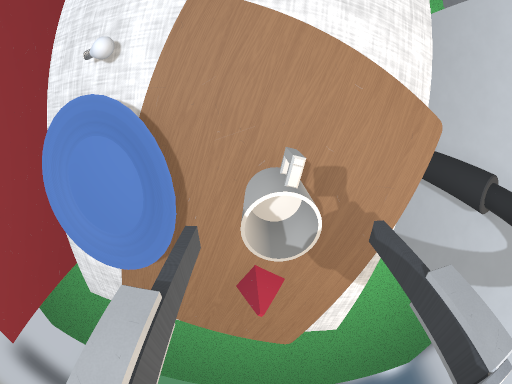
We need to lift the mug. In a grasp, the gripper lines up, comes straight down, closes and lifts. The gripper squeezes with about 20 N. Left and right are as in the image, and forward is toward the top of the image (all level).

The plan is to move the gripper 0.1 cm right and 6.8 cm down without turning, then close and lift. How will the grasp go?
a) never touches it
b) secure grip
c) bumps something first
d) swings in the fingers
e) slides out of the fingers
e

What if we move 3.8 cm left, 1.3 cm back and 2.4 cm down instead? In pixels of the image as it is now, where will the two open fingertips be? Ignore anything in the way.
(160, 229) and (301, 229)

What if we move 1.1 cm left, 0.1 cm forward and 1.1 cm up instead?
(174, 245) and (363, 241)
